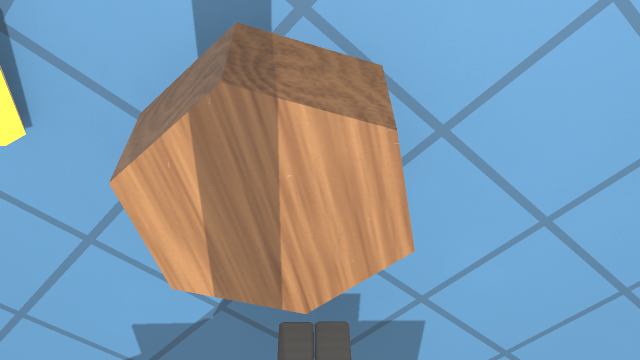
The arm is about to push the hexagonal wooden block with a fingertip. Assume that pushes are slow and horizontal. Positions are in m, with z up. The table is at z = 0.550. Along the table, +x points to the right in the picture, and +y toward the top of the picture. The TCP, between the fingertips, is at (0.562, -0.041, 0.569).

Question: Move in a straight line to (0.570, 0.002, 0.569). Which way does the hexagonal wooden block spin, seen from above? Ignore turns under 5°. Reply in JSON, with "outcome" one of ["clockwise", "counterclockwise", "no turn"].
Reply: {"outcome": "counterclockwise"}

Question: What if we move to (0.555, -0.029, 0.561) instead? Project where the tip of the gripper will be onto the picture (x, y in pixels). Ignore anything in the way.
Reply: (286, 297)

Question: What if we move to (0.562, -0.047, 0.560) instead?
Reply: (314, 332)

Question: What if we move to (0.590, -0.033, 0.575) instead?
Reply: (425, 350)
